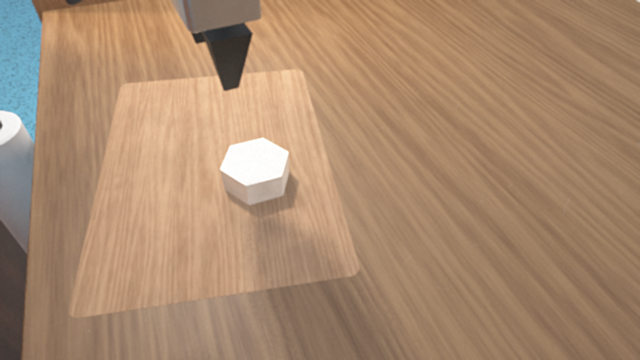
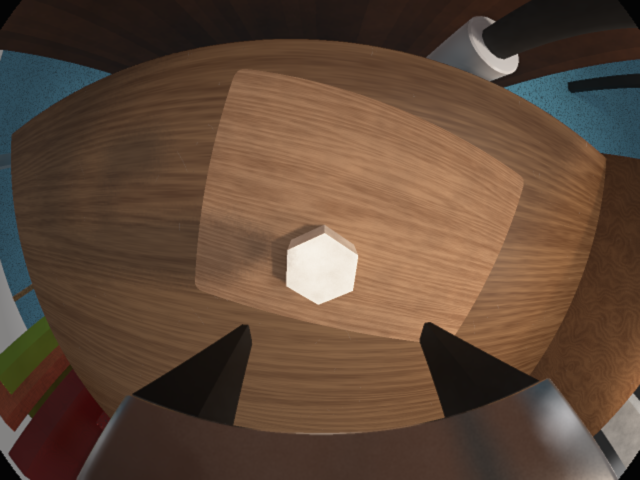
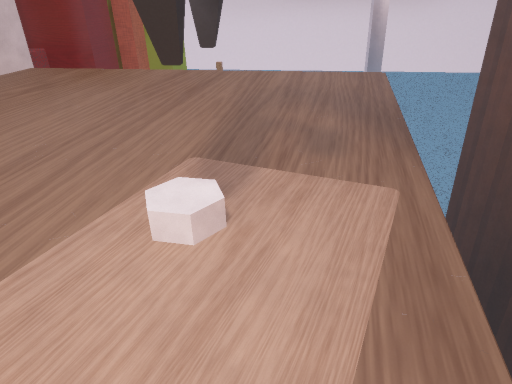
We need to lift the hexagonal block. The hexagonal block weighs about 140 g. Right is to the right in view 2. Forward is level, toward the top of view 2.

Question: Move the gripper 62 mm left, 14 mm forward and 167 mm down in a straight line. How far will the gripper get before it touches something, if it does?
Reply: About 143 mm
